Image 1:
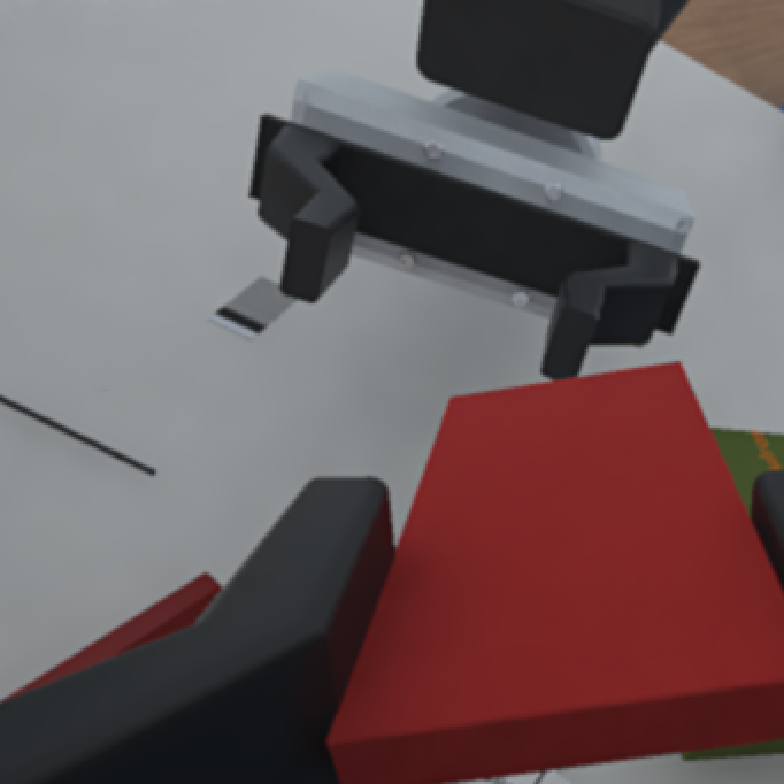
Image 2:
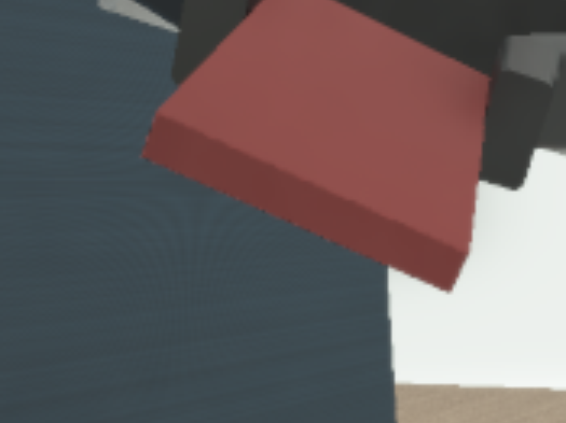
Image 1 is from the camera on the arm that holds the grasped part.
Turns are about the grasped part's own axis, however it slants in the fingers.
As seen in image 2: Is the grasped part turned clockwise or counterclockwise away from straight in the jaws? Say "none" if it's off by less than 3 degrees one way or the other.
Clockwise
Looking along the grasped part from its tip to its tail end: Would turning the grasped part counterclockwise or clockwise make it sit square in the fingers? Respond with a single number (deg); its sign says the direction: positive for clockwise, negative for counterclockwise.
-8.4
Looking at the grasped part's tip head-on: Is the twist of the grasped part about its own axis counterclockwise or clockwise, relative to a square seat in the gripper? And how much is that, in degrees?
Clockwise, 8.4 degrees
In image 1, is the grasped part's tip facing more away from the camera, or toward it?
Away
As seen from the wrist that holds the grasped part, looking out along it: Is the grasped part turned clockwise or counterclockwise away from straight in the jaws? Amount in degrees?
Counterclockwise, 8.4 degrees
